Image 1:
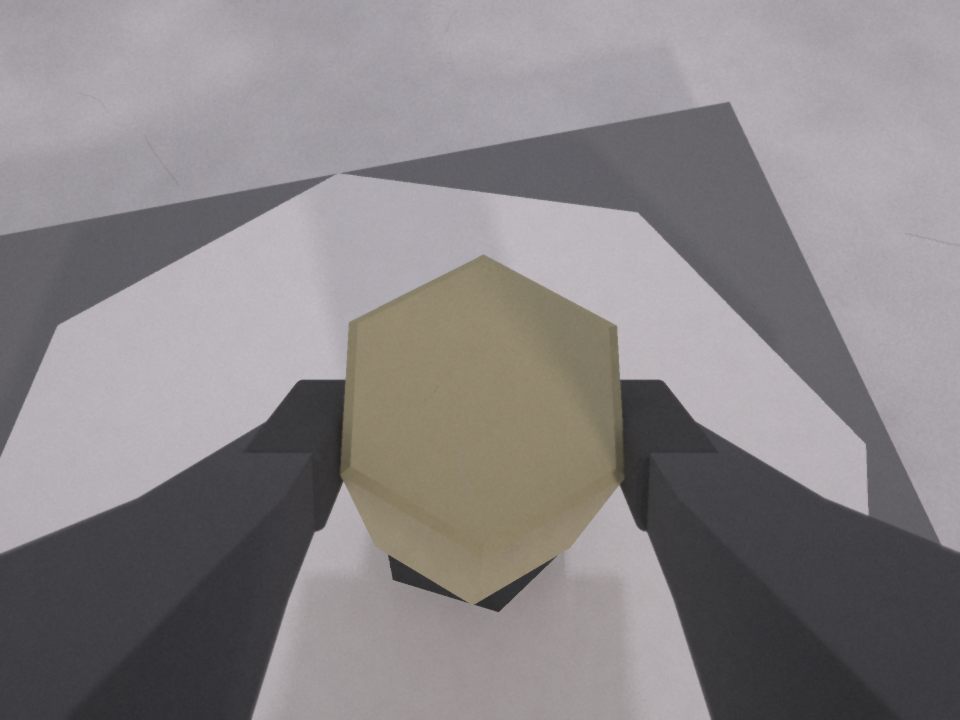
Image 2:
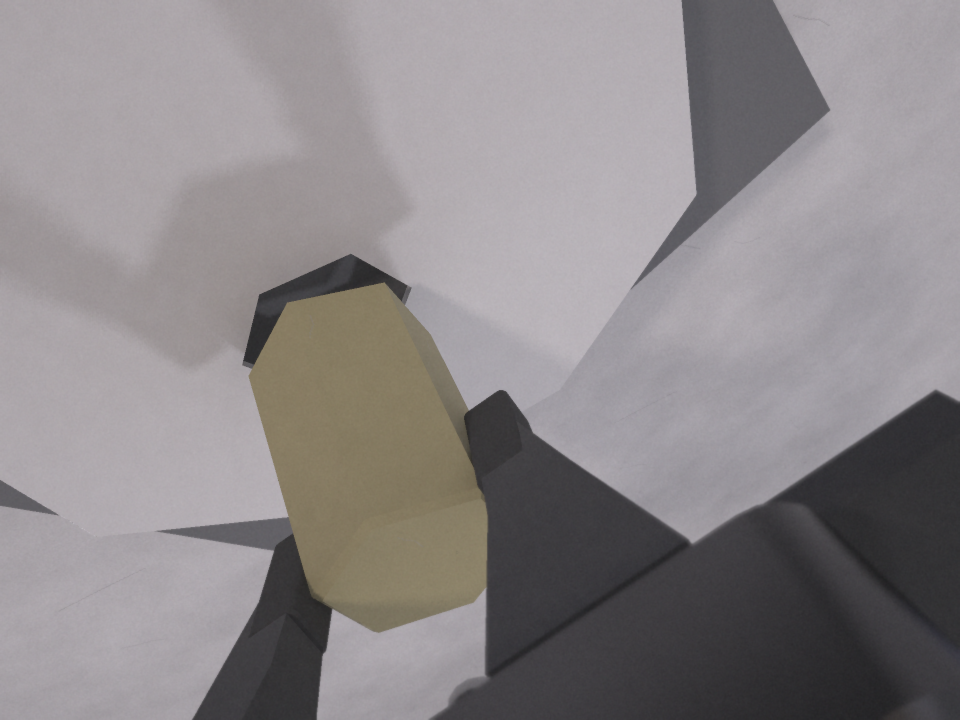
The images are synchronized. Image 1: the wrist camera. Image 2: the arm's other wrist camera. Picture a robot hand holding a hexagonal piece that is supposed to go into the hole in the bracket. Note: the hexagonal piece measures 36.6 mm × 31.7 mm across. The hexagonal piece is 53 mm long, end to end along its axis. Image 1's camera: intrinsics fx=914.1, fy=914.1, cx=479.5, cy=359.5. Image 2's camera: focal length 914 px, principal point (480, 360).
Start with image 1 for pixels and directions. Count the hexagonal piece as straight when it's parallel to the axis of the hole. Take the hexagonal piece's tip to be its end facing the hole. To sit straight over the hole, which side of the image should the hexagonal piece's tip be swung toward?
Right
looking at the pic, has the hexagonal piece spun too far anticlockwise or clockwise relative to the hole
clockwise
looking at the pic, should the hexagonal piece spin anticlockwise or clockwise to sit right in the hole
anticlockwise
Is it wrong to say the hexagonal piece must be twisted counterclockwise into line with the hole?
No
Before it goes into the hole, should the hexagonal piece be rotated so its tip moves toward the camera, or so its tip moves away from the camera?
It should be rotated so its tip moves toward the camera.
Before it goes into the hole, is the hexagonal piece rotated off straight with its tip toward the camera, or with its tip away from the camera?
It's rotated with its tip away from the camera.
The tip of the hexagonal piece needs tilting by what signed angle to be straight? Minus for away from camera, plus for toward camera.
+7°
